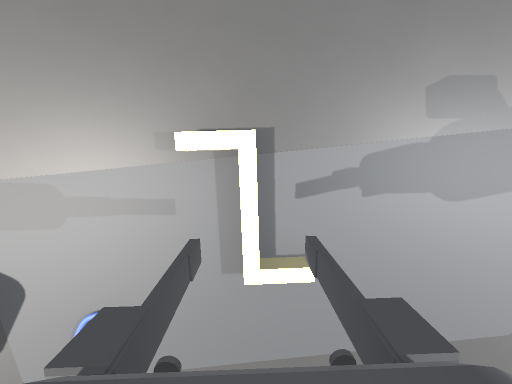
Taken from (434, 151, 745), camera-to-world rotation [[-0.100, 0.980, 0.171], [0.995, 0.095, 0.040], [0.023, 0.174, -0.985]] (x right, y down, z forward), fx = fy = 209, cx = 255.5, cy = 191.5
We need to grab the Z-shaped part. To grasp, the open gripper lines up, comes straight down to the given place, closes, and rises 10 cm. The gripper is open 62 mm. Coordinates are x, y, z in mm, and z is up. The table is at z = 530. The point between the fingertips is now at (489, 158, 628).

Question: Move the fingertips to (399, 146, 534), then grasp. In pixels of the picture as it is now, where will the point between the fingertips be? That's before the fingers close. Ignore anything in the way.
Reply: (248, 117)

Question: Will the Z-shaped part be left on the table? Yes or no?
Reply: Yes
